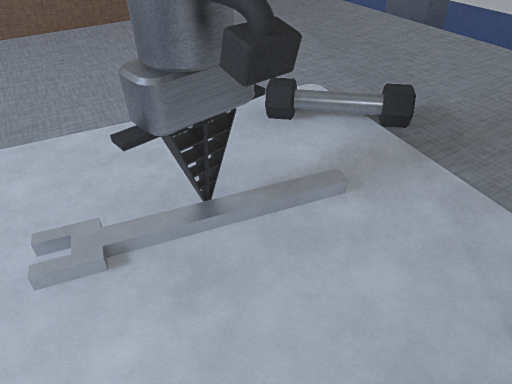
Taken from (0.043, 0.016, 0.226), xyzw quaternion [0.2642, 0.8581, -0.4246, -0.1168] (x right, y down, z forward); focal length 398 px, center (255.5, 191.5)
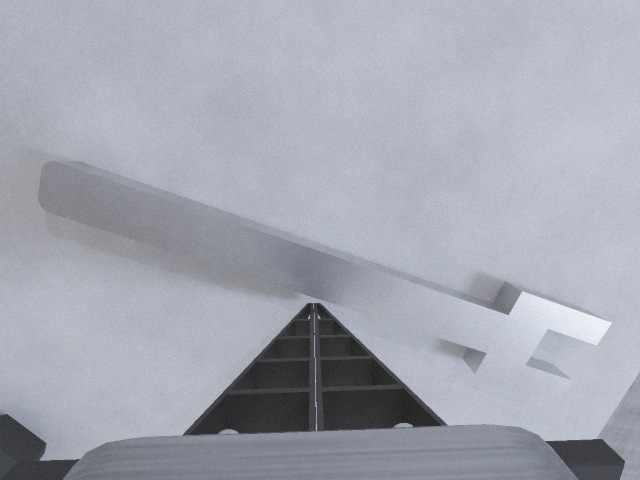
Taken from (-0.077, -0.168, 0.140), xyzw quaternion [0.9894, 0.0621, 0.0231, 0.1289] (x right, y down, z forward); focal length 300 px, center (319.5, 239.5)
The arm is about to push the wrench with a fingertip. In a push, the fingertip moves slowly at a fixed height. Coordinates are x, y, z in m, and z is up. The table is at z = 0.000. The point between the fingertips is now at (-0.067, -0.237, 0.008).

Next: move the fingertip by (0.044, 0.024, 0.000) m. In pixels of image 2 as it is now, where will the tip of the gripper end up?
(411, 272)

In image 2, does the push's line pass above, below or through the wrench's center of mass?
Through it

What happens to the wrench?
It slides along with almost no turn.

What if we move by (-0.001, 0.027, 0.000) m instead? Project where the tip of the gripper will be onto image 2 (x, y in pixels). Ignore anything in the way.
(319, 254)

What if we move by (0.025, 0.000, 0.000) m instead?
(364, 313)

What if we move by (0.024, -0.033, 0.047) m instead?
(368, 455)

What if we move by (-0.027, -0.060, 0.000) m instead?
(249, 404)
